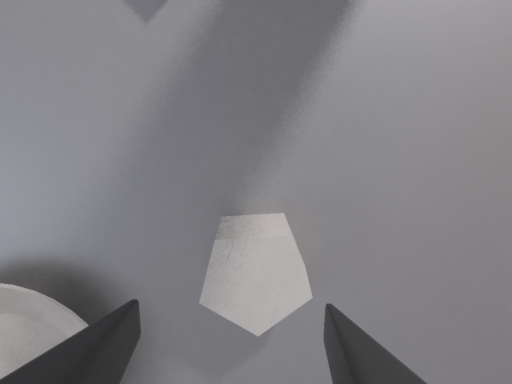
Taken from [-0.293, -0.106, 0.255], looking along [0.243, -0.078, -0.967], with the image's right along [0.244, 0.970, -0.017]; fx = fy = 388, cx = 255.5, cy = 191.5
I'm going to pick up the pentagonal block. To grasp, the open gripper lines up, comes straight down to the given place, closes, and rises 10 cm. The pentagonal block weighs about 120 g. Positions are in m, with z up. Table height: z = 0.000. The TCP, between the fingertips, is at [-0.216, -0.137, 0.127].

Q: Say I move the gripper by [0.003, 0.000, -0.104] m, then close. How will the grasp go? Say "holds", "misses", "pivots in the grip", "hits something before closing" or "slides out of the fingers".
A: holds
